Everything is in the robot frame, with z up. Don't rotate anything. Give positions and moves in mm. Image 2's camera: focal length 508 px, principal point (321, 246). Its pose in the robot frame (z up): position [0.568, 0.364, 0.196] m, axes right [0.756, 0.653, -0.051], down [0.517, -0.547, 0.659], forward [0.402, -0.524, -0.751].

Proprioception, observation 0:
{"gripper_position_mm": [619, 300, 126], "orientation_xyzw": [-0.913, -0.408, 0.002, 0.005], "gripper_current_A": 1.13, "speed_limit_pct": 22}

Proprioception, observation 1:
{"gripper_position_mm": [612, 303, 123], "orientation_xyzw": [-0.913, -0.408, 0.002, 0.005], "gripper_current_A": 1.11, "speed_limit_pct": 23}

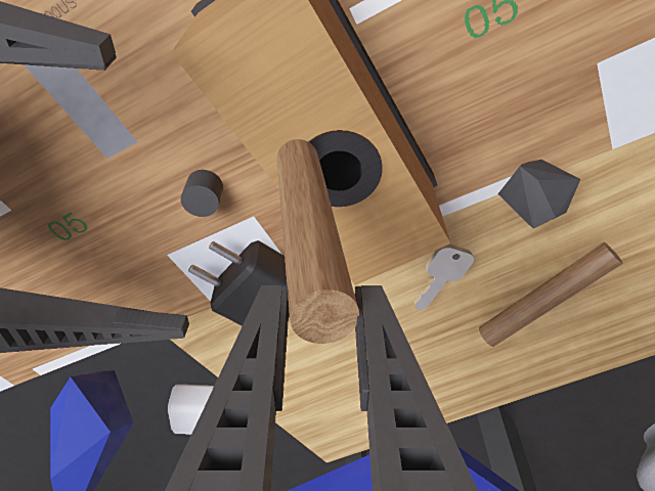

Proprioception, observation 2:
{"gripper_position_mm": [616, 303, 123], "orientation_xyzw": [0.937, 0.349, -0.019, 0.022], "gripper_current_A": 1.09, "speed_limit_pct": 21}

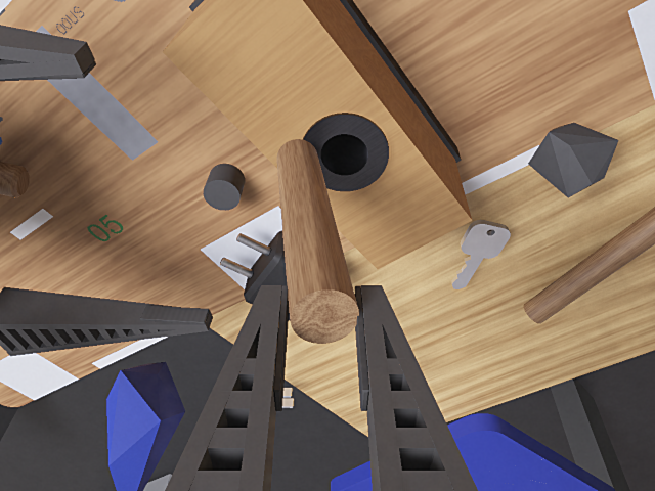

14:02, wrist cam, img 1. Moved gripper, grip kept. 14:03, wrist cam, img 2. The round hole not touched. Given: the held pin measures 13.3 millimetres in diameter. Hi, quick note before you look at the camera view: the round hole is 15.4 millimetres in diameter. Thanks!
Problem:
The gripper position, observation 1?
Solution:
[612, 303, 123]
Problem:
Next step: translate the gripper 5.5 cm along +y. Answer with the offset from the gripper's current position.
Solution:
[0, 55, 0]
